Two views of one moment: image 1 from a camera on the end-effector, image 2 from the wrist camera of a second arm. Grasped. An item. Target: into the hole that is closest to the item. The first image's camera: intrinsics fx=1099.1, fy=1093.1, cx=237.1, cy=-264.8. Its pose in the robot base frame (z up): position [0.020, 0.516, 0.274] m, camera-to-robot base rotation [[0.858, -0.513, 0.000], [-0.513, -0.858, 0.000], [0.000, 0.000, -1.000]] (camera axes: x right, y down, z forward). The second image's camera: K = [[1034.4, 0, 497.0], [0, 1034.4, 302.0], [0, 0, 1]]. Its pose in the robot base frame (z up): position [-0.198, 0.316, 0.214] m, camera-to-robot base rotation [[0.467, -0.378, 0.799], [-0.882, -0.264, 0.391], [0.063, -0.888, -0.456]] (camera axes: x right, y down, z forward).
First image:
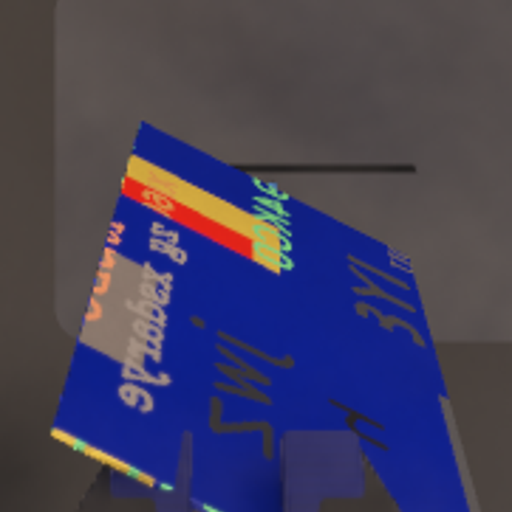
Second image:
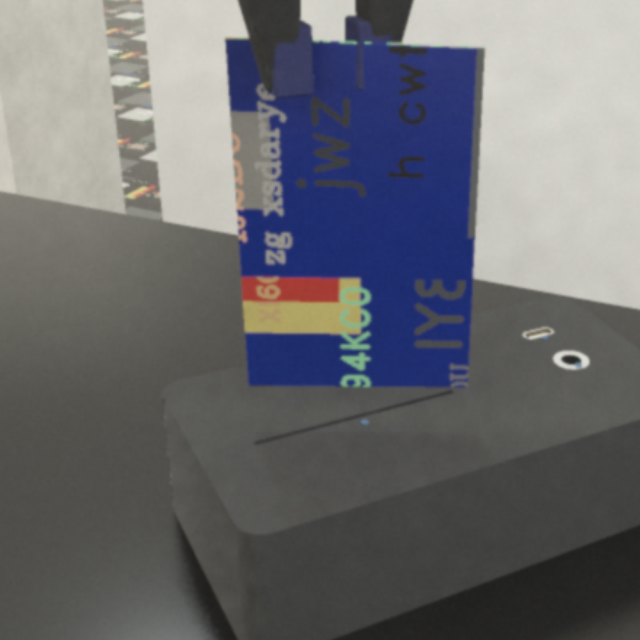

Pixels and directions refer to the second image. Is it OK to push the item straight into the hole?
No. Twist the item 26.9° counterclockwise, as seen from its rear end. Then slide it straight in.
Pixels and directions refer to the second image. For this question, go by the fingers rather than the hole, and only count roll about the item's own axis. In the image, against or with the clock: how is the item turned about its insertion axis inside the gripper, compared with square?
with the clock
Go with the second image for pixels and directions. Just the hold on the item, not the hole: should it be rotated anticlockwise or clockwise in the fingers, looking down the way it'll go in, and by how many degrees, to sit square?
Anticlockwise, 26.9°
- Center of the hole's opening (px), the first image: (272, 168)
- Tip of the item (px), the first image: (273, 190)
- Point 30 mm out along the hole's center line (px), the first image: (278, 241)
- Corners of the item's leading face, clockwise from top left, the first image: (148, 123), (401, 252), (399, 256), (146, 127)
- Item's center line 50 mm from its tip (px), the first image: (279, 349)
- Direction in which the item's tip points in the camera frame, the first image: [0.02, -0.02, 1.00]
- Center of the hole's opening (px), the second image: (358, 416)
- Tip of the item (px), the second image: (359, 386)
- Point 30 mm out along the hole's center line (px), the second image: (358, 311)
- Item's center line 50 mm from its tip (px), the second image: (357, 200)
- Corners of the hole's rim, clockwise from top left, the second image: (256, 441), (448, 390), (451, 393), (258, 444)
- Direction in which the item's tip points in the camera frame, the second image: [-0.06, 0.88, 0.48]
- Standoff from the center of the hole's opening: 9.1 mm
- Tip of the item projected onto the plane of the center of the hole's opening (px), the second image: (359, 416)
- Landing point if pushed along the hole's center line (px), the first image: (272, 170)
